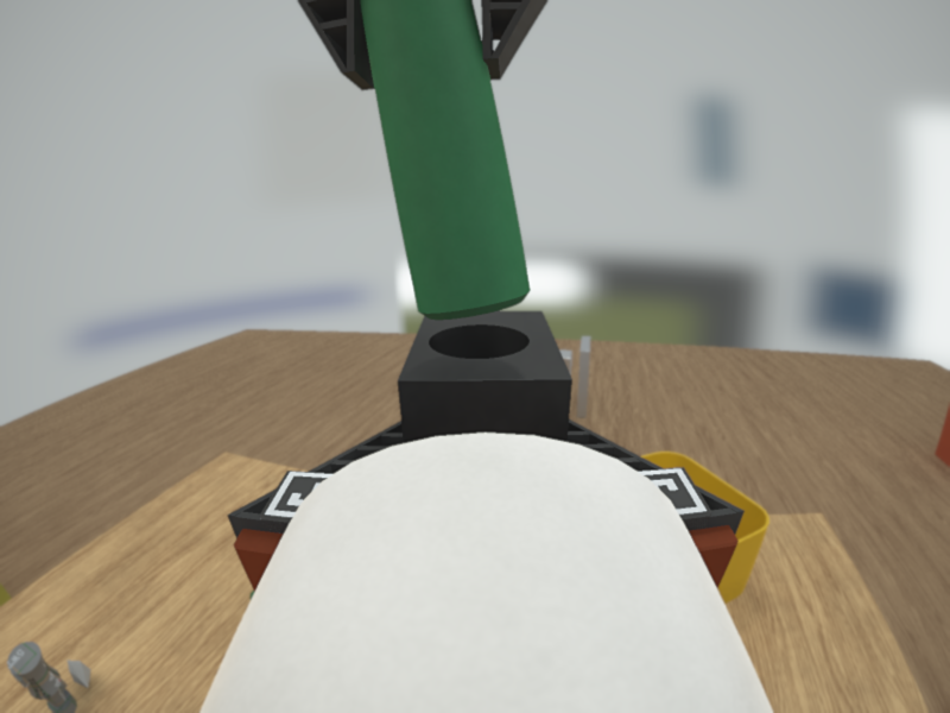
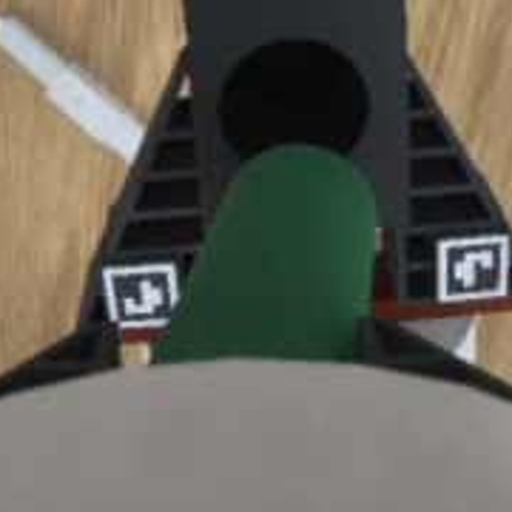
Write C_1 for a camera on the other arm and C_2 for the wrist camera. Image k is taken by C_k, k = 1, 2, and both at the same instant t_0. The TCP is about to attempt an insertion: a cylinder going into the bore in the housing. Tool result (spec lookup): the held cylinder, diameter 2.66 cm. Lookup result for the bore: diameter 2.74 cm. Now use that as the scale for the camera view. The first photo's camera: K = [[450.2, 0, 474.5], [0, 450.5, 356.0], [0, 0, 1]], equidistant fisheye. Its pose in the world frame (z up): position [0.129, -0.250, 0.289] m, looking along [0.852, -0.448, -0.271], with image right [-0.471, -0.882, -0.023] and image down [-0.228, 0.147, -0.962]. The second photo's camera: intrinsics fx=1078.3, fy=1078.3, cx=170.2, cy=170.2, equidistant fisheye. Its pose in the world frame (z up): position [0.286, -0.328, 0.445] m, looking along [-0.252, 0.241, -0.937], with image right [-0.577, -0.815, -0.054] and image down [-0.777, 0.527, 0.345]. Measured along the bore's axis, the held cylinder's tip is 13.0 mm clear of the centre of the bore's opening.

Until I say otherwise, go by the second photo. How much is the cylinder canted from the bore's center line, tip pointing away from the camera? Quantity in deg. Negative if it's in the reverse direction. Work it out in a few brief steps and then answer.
Tip at (301, 212)
30 mm back along its center line: (280, 288)
If it were straight, that would be at (315, 307)
The difference has a component of 22.0 px closer to the camera
At about 5.58 px/mm, that's 22.0 / 5.58 = 3.9 mm
Its rear end leans asin(3.9 / 30) = 7° that way, so its tip points farther from the camera
Answer: 7

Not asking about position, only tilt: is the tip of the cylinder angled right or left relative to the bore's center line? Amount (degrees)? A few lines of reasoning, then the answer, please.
Tip at (301, 212)
30 mm back along its center line: (280, 288)
If it were straight, that would be at (315, 307)
The difference has a component of 31.6 px left
At about 6.68 px/mm, that's 31.6 / 6.68 = 4.7 mm
Its rear end leans asin(4.7 / 30) = 9° that way, so its tip points right
Answer: right, 9°

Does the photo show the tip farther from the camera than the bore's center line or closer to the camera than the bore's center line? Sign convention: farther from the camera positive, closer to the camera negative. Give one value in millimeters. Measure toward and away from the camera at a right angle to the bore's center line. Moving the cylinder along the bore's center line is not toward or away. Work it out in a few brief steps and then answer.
The second photo: tip at (301, 212), bore at (294, 109)
The first photo: tip at (475, 307), bore at (478, 340)
Let g be the gap along the axis, d the offset away from the second photo's camera, and s the offset to the right in the second photo
s ≈ -1.7 mm
In the second photo it looks 17.8 mm out along the axis: 0.4 g + 0.92 d + 0.01 s = 17.8
In the first photo it looks 7.5 mm out along the axis: 0.94 g - 0.34 d + 0.02 s = 7.5
Solving: g = 13.0 mm, d = 13.7 mm
Answer: 13.7
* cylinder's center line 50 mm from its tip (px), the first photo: (435, 100)
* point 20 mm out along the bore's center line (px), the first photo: (477, 267)
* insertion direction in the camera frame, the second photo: [0.04, -0.44, 0.90]
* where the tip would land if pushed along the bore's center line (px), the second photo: (296, 179)
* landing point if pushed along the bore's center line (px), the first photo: (476, 359)

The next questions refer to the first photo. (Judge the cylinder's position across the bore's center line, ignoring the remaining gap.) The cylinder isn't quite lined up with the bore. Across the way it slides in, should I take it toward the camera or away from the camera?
away
